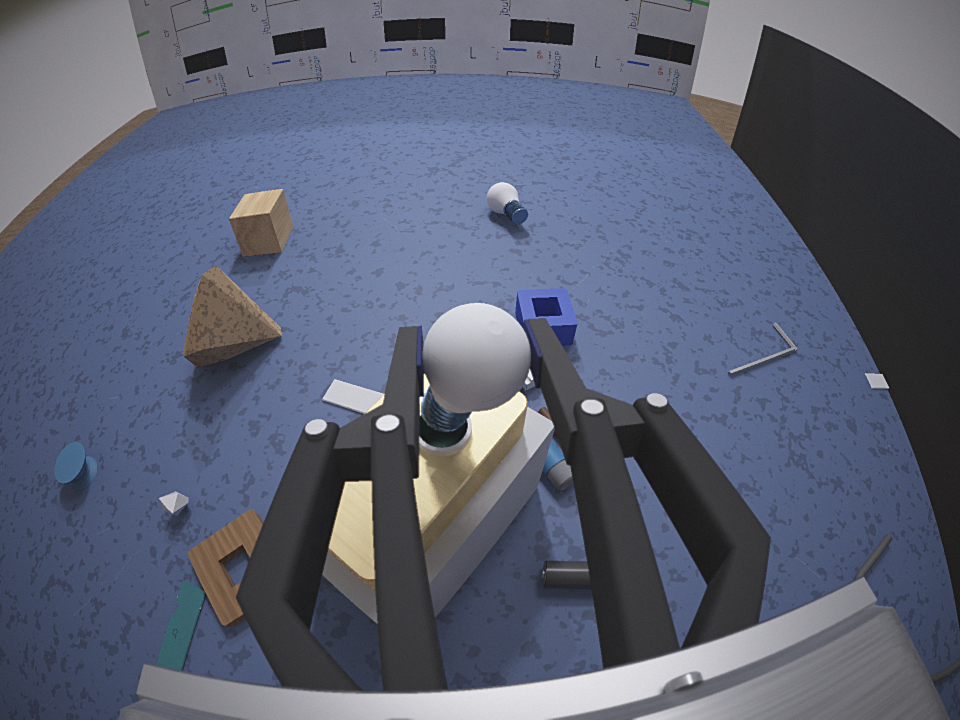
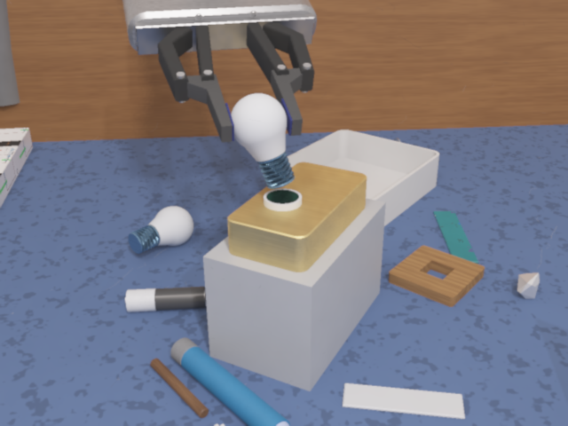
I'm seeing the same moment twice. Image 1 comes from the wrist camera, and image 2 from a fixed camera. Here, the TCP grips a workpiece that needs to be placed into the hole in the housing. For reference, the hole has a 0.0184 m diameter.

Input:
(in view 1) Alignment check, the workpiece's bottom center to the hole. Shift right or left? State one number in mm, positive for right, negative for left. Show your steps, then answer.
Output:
Bottom at [443, 410], hole at [442, 425]
Gap along the axis ≈ 9.0 mm
Pushed straight in, it lands at [444, 424]
Its miss has a component of 2.5 px right
Scale that way ≈ 2.79 px/mm
Offset = 2.5 / 2.79 = 0.9 mm
So: -0.9
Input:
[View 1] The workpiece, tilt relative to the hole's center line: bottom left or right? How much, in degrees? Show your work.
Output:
Bottom at [443, 410]
50 mm back along its center line: [494, 329]
If it were straight, that would be at [433, 303]
The difference has a component of 57.7 px right
At about 3.92 px/mm, that's 57.7 / 3.92 = 14.7 mm
Its rear end leans asin(14.7 / 50) = 17° that way, so its bottom points left
So: left, 17°
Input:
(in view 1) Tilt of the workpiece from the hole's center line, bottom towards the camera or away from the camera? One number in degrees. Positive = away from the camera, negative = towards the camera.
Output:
10
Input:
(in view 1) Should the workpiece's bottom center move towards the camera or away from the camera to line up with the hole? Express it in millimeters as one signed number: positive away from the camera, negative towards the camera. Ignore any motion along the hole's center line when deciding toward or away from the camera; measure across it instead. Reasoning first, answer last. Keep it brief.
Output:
View 1: bottom at [443, 410], hole at [442, 425]
View 2: bottom at [281, 182], hole at [282, 196]
Let g be the gap along the axis, d the offset away from view 1's camera, and s the offset to the right in view 1
s ≈ 0.9 mm
In view 1 it looks 5.1 mm out along the axis: 0.52 g + 0.85 d = 5.1
In view 2 it looks 7.8 mm out along the axis: 0.9 g - 0.42 d - 0.12 s = 7.8
Solving: g = 9.0 mm, d = 0.5 mm
So: -0.5
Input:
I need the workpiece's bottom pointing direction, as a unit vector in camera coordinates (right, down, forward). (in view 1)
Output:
[-0.32, 0.50, 0.80]
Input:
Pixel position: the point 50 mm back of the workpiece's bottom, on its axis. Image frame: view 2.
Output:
[249, 97]
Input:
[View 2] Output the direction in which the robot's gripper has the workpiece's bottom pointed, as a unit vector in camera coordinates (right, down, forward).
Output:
[0.33, 0.87, 0.36]
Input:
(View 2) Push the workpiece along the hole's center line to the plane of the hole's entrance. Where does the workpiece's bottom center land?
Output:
[281, 197]
